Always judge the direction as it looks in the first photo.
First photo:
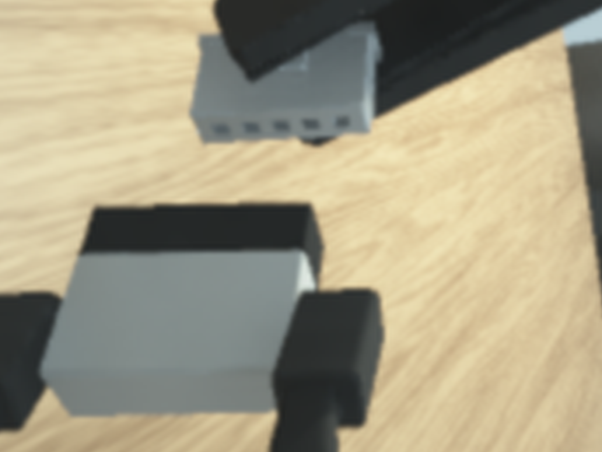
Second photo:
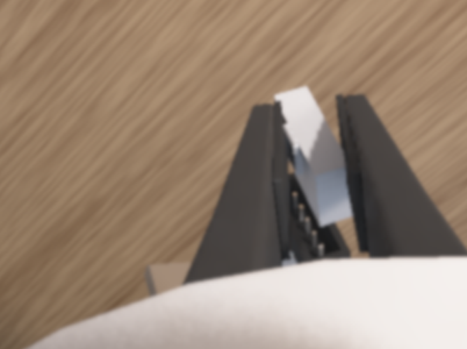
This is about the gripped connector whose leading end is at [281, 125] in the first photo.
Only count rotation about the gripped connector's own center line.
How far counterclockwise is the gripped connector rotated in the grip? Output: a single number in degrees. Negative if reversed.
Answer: -15
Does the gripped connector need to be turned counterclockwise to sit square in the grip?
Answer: yes
